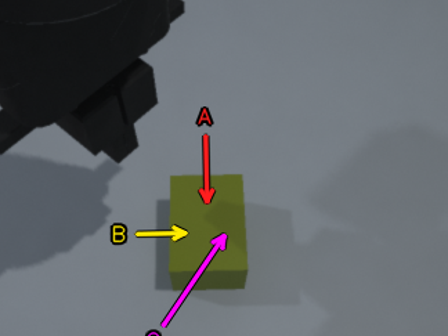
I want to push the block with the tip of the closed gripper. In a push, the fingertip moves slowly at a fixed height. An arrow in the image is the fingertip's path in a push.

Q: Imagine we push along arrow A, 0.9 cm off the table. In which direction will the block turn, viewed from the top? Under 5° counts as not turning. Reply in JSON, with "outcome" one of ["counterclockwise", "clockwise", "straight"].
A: {"outcome": "straight"}
